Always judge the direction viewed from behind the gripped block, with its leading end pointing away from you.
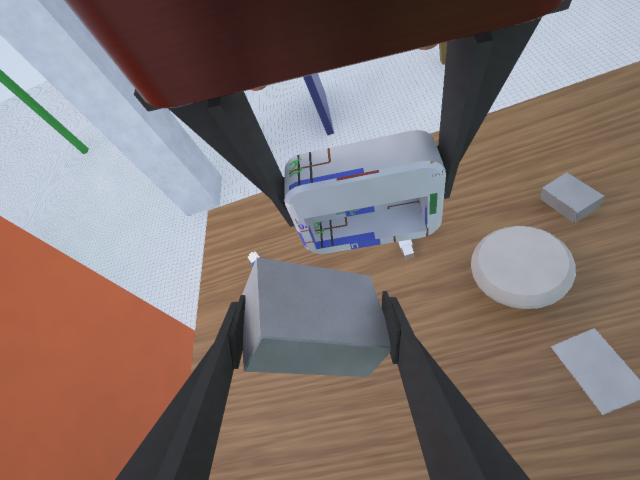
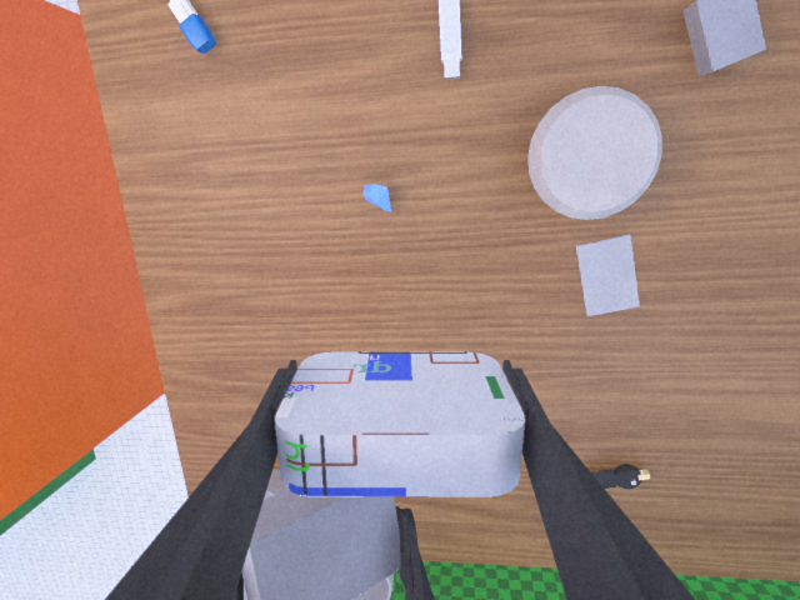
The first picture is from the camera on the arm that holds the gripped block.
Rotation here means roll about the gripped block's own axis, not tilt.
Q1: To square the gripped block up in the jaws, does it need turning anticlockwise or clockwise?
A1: Anticlockwise
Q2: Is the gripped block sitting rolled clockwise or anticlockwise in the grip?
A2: Clockwise
